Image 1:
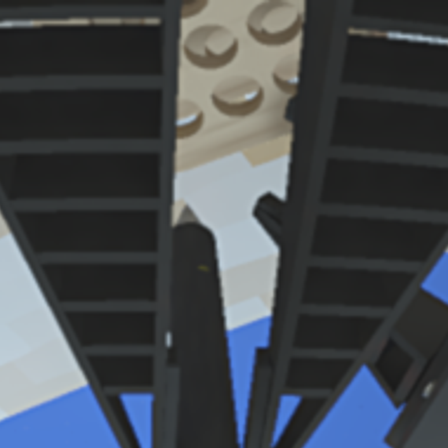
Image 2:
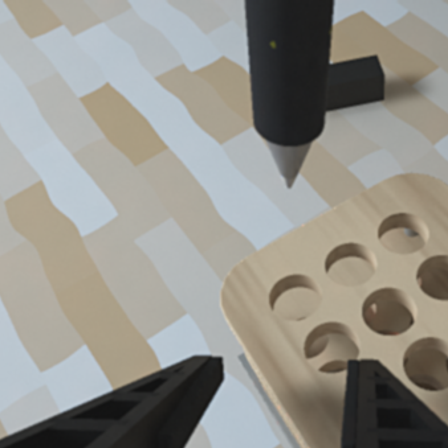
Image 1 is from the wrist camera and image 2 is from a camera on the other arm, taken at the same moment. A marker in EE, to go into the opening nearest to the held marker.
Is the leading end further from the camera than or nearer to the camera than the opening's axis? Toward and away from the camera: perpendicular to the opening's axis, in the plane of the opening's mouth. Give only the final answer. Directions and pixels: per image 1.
Nearer
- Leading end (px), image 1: (186, 206)
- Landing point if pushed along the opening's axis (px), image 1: (178, 106)
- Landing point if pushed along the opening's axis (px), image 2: (311, 294)
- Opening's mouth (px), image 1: (178, 119)
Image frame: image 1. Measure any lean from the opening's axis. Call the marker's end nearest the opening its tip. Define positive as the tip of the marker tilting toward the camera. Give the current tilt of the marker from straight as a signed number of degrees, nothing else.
-8
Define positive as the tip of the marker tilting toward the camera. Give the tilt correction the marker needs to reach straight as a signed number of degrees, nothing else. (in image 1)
8
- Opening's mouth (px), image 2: (295, 296)
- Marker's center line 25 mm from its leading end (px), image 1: (192, 270)
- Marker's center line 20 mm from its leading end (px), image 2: (289, 93)
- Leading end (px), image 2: (289, 186)
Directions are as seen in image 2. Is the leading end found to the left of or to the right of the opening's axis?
Right
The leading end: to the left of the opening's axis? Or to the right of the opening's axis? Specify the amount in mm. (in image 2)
4.0 mm right
